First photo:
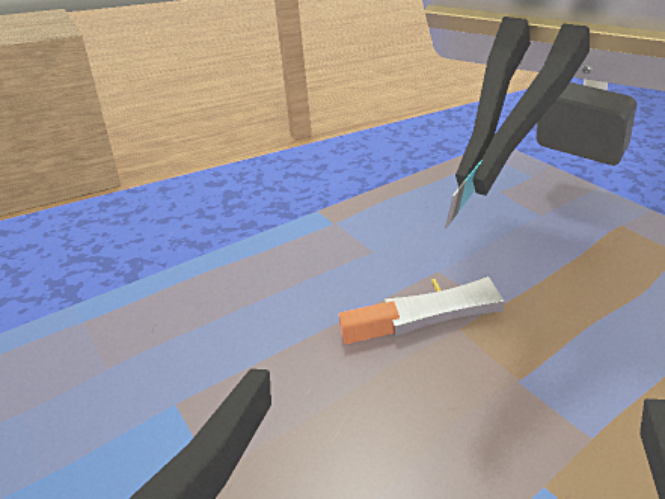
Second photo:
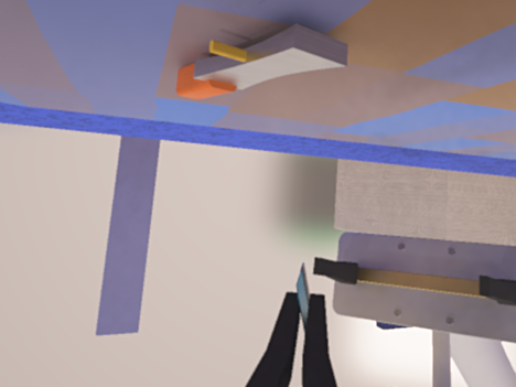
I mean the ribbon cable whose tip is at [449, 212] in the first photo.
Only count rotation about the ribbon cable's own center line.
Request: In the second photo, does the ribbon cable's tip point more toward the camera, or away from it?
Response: away

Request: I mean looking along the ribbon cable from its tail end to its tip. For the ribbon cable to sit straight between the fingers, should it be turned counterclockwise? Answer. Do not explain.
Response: no

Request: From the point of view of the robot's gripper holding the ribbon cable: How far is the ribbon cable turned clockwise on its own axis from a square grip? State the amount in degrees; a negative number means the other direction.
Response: -13.6
